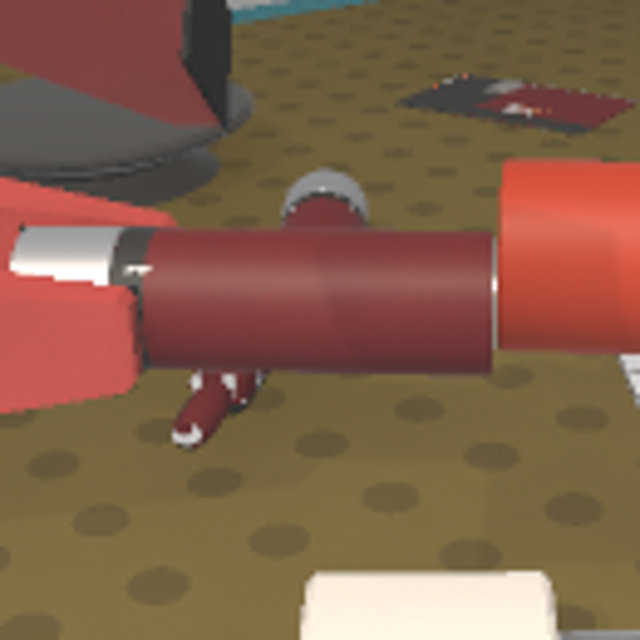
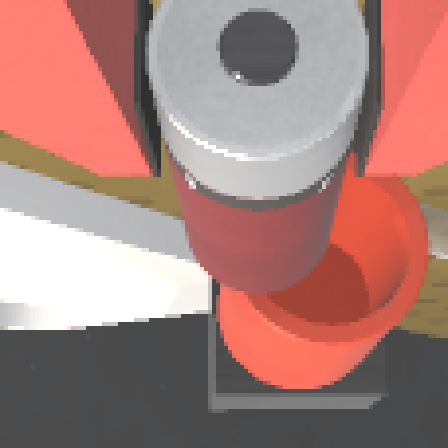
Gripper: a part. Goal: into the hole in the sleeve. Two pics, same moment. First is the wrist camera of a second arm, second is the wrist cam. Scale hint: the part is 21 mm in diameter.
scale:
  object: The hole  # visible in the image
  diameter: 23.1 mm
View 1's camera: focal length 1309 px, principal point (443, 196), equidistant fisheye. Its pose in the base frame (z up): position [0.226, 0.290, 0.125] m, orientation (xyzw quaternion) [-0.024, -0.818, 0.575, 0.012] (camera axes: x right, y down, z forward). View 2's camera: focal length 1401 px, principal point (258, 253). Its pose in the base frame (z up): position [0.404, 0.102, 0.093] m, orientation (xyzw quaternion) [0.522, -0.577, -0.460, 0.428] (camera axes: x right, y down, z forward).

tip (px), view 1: (493, 303)
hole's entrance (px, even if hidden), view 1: (502, 255)
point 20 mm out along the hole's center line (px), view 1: (370, 251)
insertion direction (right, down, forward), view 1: [1.00, 0.02, -0.09]
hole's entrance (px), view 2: (329, 245)
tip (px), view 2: (258, 221)
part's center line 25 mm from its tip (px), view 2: (258, 175)
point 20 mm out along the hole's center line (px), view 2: (346, 211)
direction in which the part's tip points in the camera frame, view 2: [0.00, 0.21, 0.98]
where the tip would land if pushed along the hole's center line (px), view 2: (257, 222)
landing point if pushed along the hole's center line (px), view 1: (498, 303)
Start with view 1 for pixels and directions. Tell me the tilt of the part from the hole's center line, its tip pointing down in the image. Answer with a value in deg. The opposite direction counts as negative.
-1
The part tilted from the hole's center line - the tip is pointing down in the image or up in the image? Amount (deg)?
1° up
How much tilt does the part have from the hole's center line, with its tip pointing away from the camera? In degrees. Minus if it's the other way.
3
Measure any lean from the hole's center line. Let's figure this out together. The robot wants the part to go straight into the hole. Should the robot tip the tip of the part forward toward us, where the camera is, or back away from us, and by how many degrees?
Forward toward us, 3 degrees.
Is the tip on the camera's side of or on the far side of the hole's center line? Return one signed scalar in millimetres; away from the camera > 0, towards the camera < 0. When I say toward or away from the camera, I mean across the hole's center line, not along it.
-8.1
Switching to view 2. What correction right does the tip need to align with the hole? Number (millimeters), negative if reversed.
10.3
